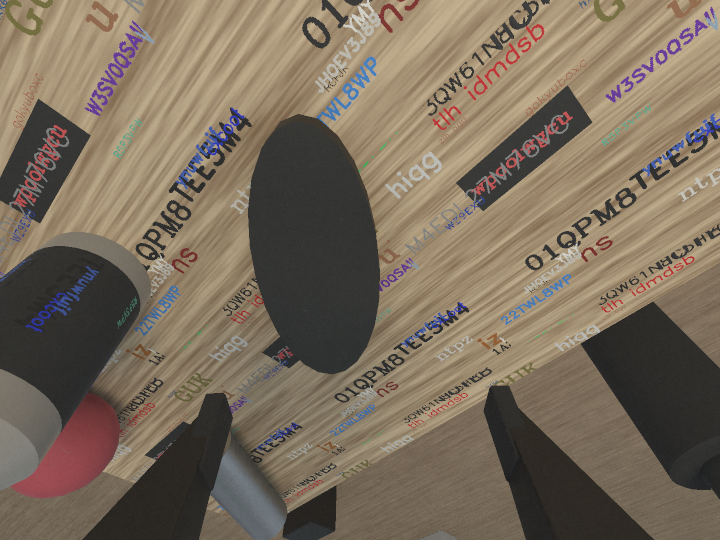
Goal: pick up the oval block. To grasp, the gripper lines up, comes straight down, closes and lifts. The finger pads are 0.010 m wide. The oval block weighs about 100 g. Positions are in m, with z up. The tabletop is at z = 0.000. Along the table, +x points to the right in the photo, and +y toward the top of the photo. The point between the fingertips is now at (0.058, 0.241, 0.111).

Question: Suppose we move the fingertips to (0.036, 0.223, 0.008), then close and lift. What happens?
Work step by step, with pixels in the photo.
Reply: Open fingertips: (242, 269) and (388, 266)
Their height above the table: 0.008 m
Way in: clear.
The fingers overlap it by 0.006 m from their tips.
Width at the pads: 0.067 m
Once gripped, the pads press on it head-on.
Weight: about 100 g
Center of mass: (318, 267), 0.002 m horizontally from the middle of where it's gripped
The pads can hold that.
Answer: It's held firmly, and lifts cleanly.

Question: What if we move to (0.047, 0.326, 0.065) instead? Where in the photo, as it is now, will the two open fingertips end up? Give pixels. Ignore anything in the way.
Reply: (177, 87) and (457, 82)

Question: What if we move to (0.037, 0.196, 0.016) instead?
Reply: (248, 315) and (388, 312)

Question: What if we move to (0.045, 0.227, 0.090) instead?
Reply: (216, 383) and (430, 377)

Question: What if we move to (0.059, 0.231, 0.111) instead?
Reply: (238, 424) and (483, 418)

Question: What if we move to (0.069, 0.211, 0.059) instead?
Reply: (293, 352) and (466, 347)

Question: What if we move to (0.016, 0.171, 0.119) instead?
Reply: (151, 535) and (354, 529)
